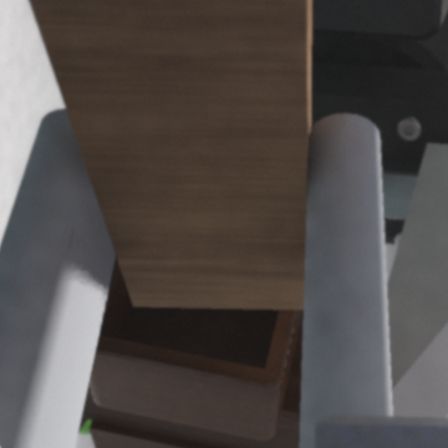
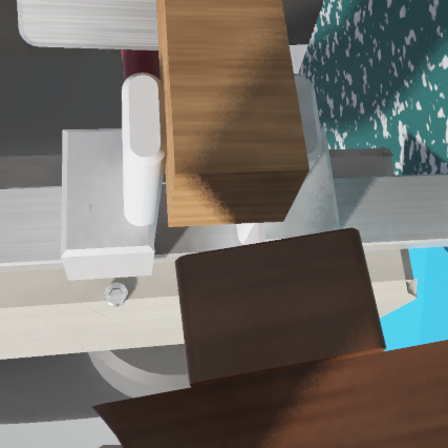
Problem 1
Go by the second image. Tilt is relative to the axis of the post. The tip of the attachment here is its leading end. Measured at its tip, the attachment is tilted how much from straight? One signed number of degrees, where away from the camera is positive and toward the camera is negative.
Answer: -4°
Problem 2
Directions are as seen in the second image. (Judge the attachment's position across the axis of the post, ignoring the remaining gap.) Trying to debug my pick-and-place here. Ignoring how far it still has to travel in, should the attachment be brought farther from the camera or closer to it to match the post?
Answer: Closer
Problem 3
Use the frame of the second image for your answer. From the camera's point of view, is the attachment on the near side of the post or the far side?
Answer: The far side.
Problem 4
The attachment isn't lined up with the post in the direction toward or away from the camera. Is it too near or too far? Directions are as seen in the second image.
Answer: Too far
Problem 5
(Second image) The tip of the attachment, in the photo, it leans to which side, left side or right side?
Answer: left
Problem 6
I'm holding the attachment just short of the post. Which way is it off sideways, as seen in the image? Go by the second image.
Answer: Right.
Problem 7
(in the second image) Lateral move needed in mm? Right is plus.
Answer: -3.3 mm
